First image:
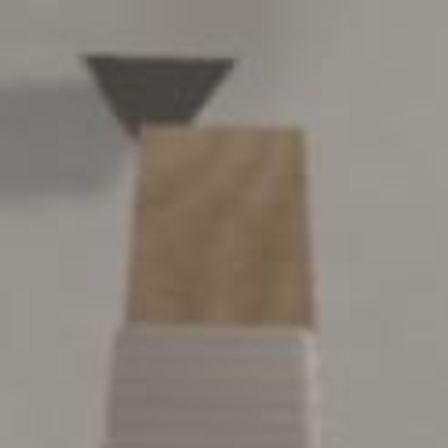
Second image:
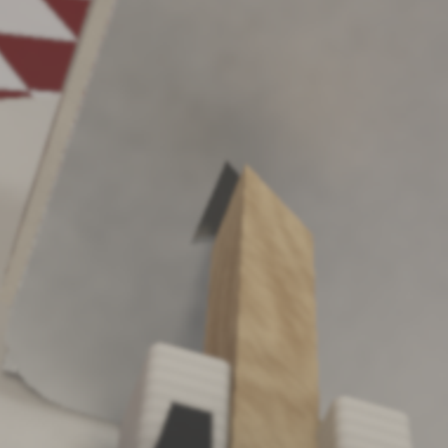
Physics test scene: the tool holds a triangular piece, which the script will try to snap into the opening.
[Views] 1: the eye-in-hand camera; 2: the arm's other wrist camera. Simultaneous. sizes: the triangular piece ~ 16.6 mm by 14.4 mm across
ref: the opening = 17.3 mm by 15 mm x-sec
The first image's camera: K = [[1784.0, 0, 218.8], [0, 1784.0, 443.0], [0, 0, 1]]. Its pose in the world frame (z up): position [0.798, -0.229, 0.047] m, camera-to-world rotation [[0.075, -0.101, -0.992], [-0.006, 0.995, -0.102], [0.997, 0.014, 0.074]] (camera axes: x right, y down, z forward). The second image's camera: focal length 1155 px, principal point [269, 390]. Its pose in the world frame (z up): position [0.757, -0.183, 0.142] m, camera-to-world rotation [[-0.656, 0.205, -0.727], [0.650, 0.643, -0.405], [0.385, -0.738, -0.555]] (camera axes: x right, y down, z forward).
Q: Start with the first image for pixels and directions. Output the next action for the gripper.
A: Swing the triangular piece's back end 3.0° to the right, pivoting on its tip. Turn it 2.5° clockwise, as seen from its back end. Shift the triangular piece 6.4 mm to the left and 1.6 mm nearer to the camera. Then slide it straight in.

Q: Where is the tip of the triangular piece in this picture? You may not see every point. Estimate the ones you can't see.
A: [221, 166]

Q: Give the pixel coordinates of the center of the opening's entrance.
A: [155, 98]

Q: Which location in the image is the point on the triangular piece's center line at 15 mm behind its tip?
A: [220, 248]

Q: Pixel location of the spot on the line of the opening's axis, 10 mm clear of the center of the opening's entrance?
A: [157, 149]

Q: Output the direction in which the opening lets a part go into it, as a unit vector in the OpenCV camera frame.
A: [-0.05, -0.67, 0.74]

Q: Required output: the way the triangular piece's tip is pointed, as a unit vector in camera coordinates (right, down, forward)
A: [0.01, -0.65, 0.76]

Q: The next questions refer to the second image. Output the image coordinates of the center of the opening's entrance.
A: [235, 212]

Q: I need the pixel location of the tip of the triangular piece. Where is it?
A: [256, 216]

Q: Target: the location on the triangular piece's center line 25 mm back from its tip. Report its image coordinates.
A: [254, 309]

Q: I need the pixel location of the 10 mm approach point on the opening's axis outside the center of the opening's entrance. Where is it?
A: [236, 242]

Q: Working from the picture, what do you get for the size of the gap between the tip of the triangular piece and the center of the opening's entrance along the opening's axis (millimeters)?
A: 11.6

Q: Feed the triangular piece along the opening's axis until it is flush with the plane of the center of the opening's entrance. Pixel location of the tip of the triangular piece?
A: [254, 182]

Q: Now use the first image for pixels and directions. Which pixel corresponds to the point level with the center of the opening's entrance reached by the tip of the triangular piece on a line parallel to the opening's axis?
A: [216, 107]

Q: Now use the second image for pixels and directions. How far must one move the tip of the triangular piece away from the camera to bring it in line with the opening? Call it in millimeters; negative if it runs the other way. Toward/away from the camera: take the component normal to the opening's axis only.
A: 5.6

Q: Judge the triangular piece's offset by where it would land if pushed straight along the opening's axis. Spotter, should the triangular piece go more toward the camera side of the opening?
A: No
